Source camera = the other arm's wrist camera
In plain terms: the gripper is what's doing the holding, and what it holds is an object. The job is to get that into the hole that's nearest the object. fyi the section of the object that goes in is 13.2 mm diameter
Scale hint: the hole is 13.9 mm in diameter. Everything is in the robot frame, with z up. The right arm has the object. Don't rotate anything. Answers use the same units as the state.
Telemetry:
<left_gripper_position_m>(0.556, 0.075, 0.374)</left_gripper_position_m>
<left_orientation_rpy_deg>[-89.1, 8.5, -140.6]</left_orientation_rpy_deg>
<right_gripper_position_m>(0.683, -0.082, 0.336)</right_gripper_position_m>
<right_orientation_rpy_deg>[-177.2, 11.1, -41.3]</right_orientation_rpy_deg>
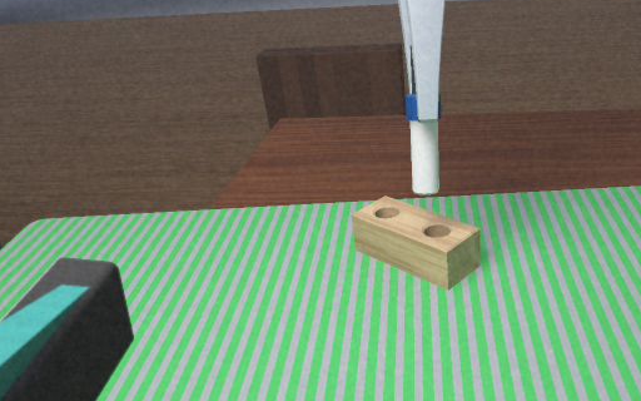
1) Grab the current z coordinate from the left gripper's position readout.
0.374 m

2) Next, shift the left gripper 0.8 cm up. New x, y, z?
(0.556, 0.075, 0.382)

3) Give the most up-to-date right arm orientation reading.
[-177.2, 11.1, -41.3]
